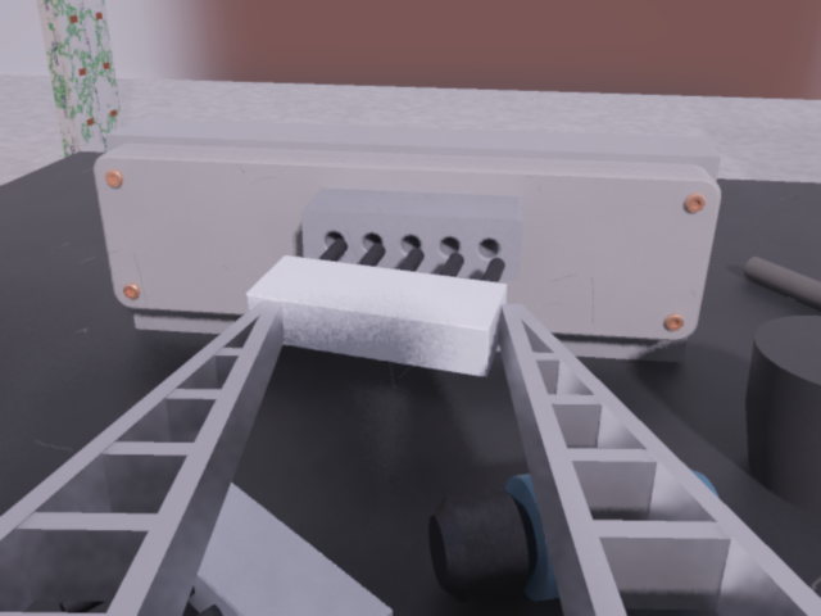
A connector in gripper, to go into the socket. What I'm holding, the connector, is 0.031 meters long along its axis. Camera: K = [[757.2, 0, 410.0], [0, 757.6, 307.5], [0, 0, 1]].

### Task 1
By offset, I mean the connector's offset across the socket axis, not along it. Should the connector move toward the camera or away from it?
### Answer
away
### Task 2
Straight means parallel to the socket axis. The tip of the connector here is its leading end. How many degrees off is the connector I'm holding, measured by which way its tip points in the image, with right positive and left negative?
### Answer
8.5°
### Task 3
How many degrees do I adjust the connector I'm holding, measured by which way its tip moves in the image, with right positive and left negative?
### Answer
-8.5°
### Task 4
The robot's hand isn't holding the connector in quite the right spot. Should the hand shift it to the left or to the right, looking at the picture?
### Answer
It should shift it to the left.
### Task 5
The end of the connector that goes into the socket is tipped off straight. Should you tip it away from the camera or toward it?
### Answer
away
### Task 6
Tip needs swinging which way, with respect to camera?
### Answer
Away from the camera.
